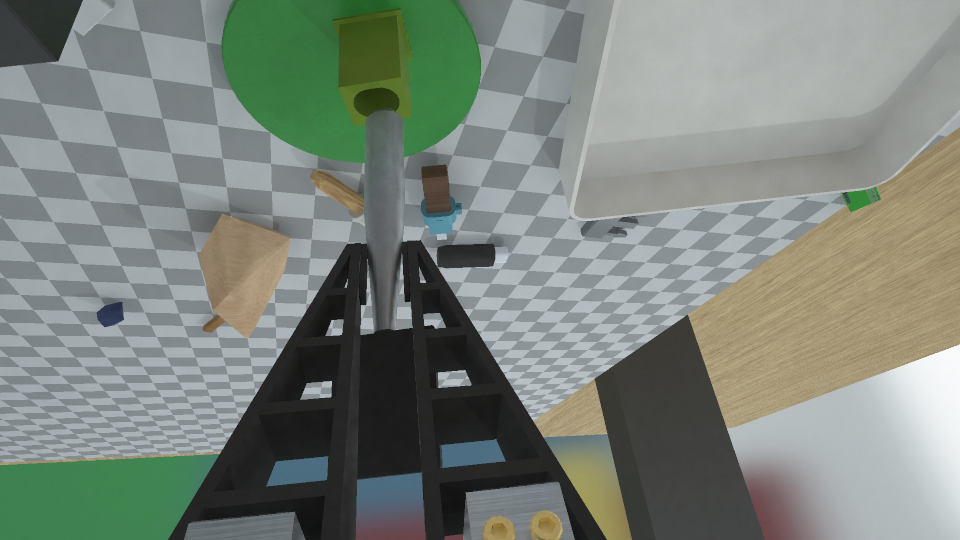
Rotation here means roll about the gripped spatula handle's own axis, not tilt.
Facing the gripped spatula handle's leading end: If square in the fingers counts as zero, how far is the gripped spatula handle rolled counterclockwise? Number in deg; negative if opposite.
-14
